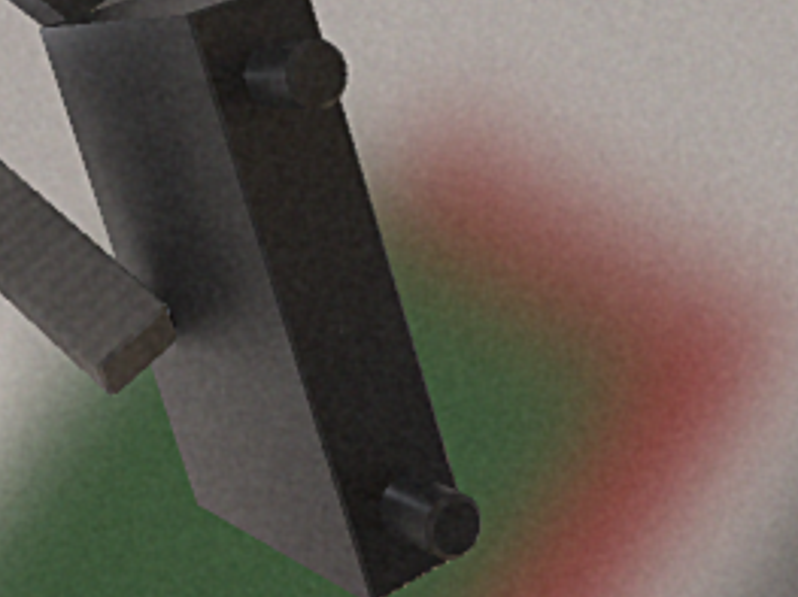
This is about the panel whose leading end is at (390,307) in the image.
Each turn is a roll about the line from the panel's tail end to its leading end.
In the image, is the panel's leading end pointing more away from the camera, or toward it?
toward
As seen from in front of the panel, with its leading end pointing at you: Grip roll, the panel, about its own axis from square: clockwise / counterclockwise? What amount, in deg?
clockwise, 19°
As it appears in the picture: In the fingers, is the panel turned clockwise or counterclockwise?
clockwise
